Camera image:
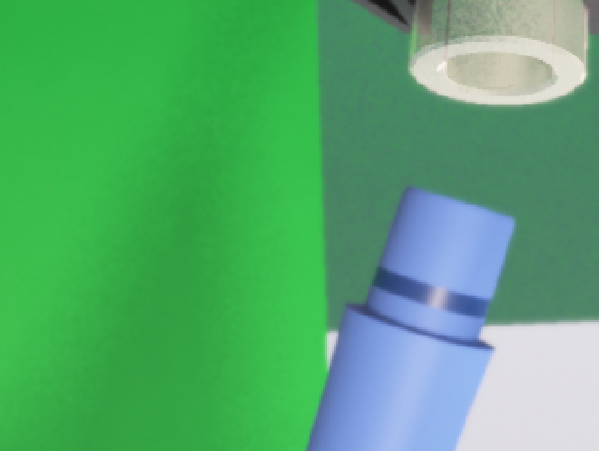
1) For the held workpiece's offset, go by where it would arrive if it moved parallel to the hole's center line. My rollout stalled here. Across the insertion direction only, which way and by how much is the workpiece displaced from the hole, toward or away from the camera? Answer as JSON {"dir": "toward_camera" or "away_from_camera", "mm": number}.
{"dir": "toward_camera", "mm": 2}
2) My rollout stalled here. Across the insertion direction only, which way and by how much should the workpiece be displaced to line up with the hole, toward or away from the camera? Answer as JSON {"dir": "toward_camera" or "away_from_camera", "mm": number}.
{"dir": "away_from_camera", "mm": 2}
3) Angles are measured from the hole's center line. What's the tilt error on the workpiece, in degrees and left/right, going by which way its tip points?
15° right
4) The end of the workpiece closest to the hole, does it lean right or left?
It leans right.
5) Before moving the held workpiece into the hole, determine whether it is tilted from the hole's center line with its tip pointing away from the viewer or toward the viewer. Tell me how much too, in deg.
Toward, 14°
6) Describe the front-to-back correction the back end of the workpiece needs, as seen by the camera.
Leaning toward the camera
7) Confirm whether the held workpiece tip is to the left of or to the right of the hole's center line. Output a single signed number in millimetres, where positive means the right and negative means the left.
-3
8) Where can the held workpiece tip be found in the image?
(460, 202)
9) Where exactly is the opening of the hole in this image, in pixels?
(498, 75)
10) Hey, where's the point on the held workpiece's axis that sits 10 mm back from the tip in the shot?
(421, 322)
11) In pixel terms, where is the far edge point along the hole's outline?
(496, 95)
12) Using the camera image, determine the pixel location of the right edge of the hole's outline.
(553, 78)
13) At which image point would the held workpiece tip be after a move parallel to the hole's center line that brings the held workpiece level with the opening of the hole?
(470, 65)
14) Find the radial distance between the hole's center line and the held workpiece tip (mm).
3 mm
